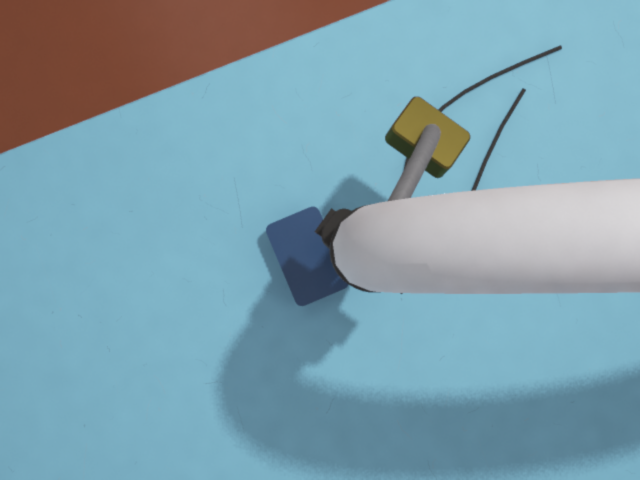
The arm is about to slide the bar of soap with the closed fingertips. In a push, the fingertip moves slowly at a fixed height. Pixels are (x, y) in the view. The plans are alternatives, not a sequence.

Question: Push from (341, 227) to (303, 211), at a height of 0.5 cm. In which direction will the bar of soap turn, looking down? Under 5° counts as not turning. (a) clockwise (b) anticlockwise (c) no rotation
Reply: b

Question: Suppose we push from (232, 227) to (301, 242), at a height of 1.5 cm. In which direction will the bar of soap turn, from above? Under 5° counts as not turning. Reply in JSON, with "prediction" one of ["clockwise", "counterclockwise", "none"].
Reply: {"prediction": "clockwise"}

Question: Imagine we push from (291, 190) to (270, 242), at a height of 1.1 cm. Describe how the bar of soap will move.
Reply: It slides, and turns counterclockwise by about 30° (seen from above).

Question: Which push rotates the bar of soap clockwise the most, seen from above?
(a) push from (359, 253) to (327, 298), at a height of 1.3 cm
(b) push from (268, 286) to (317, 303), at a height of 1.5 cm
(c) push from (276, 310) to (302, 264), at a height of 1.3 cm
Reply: (a)

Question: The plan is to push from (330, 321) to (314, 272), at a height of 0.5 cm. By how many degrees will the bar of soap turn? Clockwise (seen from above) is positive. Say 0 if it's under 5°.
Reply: 0

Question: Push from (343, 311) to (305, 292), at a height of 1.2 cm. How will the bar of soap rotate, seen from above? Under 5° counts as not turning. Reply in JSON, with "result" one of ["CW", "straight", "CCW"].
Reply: {"result": "CW"}

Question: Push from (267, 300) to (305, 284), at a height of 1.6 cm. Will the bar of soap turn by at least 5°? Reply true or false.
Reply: true

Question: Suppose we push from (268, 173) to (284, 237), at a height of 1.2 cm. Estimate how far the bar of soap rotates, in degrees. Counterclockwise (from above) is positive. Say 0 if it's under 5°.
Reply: 14
